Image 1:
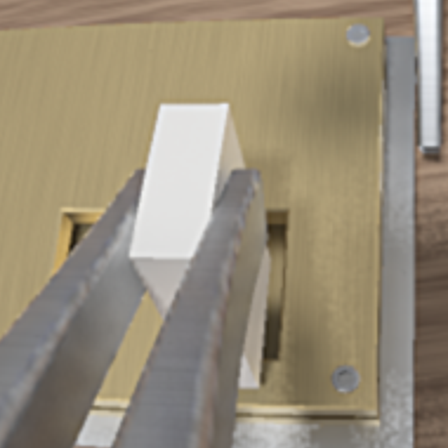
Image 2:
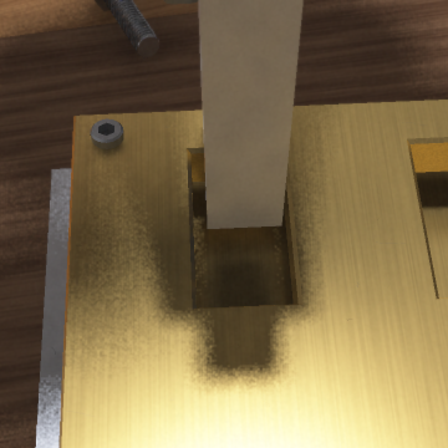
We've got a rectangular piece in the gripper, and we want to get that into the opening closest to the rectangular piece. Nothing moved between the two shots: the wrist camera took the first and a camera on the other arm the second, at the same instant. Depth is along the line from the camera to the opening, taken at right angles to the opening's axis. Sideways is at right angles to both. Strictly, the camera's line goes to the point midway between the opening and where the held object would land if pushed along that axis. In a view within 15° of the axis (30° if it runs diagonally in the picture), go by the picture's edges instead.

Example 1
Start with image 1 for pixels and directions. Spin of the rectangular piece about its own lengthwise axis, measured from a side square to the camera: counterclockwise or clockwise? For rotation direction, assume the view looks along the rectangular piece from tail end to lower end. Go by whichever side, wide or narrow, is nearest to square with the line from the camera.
Clockwise
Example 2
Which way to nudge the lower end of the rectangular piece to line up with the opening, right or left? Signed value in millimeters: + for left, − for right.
-5.3
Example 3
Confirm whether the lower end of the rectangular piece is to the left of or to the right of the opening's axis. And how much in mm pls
5.3 mm left
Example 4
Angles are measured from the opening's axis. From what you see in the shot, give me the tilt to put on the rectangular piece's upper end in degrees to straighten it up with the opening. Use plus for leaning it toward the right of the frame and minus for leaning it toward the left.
-5.4°
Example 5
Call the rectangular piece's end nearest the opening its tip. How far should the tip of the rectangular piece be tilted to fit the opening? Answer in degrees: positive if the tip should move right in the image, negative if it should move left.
+5.4°
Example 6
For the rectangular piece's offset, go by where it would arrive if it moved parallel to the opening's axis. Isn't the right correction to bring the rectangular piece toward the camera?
No
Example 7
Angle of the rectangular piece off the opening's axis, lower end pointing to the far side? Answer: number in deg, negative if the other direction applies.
-7.6
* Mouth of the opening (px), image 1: (245, 282)
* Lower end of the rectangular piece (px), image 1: (236, 321)
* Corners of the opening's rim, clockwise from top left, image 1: (216, 211), (286, 211), (277, 359), (203, 357)
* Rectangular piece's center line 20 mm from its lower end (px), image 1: (215, 267)
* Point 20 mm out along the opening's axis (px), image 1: (224, 244)
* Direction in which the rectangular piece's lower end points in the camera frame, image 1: [0.00, 0.56, 0.83]
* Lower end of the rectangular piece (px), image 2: (240, 150)
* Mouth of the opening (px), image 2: (241, 222)
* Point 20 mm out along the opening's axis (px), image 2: (243, 111)
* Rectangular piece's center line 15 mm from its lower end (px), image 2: (241, 76)
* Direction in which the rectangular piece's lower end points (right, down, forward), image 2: [0.02, 0.32, 0.95]
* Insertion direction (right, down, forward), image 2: [0.03, 0.47, 0.88]
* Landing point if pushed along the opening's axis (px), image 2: (239, 176)
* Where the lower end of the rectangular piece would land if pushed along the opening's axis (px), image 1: (241, 328)
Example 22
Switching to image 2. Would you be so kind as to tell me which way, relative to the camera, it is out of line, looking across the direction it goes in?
Away from the camera
